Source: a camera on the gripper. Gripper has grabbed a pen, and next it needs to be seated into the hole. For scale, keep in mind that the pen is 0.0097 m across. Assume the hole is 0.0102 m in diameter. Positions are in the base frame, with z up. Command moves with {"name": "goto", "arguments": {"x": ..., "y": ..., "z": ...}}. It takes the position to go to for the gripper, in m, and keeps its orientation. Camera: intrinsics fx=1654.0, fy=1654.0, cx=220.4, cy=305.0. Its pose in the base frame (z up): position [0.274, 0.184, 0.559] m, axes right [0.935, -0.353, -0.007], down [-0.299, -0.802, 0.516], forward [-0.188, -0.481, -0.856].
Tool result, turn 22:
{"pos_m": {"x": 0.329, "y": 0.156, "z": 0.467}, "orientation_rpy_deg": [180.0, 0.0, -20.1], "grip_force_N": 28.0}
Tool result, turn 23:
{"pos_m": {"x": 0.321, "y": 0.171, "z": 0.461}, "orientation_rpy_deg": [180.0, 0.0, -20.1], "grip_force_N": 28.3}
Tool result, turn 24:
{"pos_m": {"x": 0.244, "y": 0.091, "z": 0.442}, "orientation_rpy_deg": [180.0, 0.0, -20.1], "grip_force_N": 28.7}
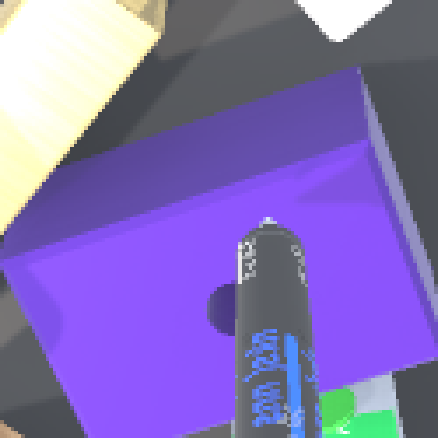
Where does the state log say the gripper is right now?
{"x": 0.244, "y": 0.091, "z": 0.442}
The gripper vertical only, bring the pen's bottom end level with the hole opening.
{"name": "goto", "arguments": {"x": 0.244, "y": 0.091, "z": 0.436}}
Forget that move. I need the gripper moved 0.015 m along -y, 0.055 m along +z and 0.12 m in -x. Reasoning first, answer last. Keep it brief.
Now at {"x": 0.244, "y": 0.091, "z": 0.442}
Move by {"x": -0.120, "y": -0.015, "z": 0.055}
x: 0.244 - 0.120 = 0.124
y: 0.091 - 0.015 = 0.076
z: 0.442 + 0.055 = 0.497
Answer: {"name": "goto", "arguments": {"x": 0.124, "y": 0.076, "z": 0.497}}
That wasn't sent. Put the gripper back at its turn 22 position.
{"name": "goto", "arguments": {"x": 0.329, "y": 0.156, "z": 0.467}}
